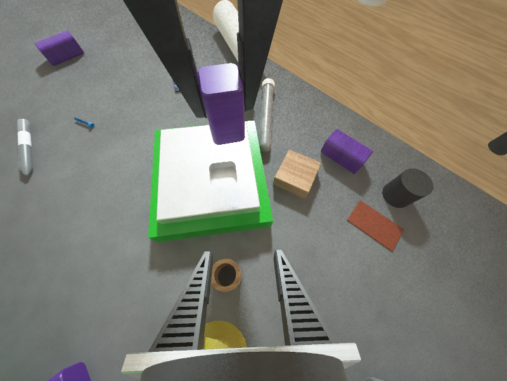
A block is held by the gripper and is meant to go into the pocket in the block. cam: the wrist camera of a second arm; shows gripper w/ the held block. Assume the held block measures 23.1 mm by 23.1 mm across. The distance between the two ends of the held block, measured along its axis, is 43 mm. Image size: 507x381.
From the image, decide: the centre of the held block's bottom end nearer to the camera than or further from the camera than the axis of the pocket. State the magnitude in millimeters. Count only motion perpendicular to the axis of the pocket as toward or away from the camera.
Further, 9.2 mm

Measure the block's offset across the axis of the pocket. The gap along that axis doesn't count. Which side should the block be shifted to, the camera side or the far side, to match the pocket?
The camera side, 9.2 mm.

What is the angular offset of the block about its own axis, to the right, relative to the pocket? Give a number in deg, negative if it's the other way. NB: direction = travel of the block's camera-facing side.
+4
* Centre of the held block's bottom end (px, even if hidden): (227, 131)
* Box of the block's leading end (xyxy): [210, 117, 244, 145]
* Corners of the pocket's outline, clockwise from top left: (208, 163), (235, 160), (237, 183), (210, 187)
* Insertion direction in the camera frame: [-0.02, 0.42, 0.91]
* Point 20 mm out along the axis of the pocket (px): (220, 161)
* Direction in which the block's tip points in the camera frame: [-0.02, 0.41, 0.91]
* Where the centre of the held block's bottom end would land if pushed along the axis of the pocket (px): (231, 163)
